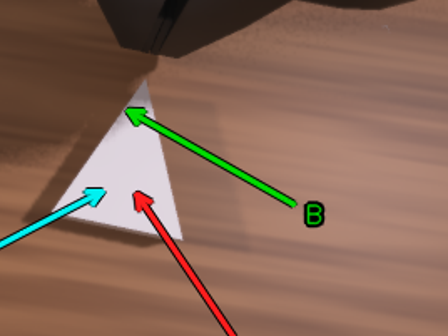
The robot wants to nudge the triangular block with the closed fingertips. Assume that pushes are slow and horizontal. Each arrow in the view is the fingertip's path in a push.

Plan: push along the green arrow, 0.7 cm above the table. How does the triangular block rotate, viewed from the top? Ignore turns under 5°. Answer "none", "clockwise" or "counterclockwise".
counterclockwise
